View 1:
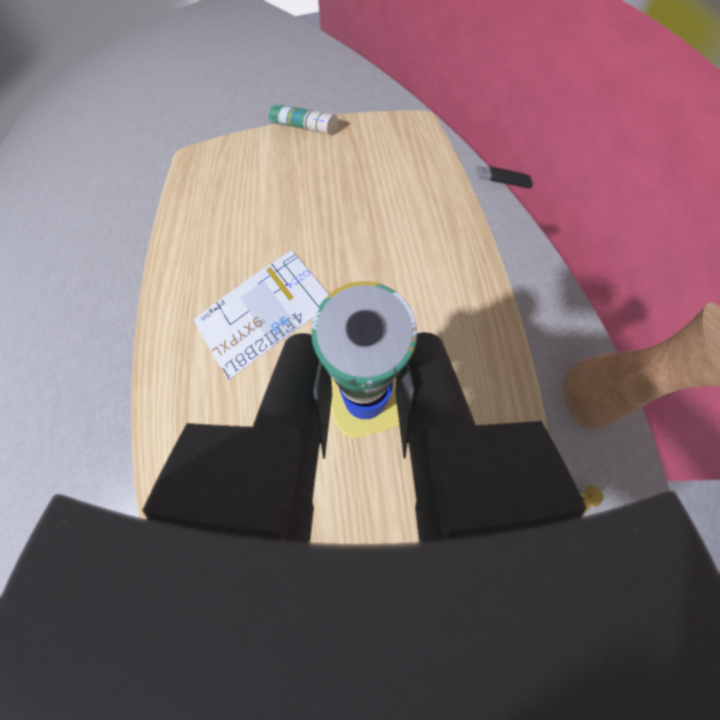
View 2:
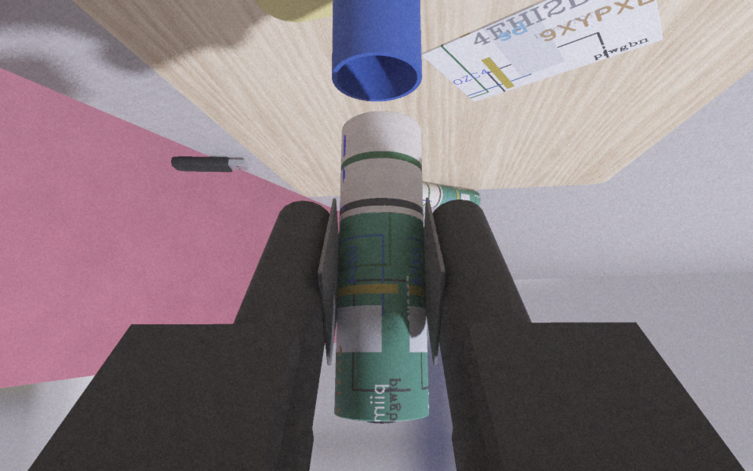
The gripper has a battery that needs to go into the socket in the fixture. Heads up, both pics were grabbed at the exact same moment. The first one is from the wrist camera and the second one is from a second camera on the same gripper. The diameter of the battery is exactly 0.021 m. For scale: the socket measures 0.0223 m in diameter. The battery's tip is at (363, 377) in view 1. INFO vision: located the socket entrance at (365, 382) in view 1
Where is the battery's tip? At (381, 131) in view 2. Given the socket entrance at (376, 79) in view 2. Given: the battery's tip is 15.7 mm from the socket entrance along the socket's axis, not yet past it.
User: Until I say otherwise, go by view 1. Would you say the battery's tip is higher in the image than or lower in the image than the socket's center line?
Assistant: Lower
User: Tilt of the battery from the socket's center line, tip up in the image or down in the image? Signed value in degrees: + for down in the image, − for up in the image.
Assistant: -5.2
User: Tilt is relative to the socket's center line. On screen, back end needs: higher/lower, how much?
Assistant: Higher, 5.2°
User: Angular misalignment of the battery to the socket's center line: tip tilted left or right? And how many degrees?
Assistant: Left, 0.4 deg
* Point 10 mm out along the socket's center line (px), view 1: (365, 377)
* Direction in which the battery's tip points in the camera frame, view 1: [0.01, 0.19, 0.98]
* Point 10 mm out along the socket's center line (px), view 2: (377, 113)
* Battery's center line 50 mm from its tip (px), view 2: (381, 323)
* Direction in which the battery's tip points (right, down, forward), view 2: [0.00, -0.96, 0.27]
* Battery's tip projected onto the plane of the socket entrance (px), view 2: (380, 77)
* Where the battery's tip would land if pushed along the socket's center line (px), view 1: (363, 384)
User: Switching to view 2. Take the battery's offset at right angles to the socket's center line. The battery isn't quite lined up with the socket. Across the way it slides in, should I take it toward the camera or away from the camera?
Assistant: away
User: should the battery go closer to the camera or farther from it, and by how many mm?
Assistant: farther from the camera, 1.0 mm
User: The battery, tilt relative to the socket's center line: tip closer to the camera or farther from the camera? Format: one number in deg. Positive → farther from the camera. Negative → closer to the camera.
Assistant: +5.2
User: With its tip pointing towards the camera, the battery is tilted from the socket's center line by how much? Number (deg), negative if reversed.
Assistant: -5.2
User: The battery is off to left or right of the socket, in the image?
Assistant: Right
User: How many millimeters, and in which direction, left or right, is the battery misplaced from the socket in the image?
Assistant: 1.1 mm, right
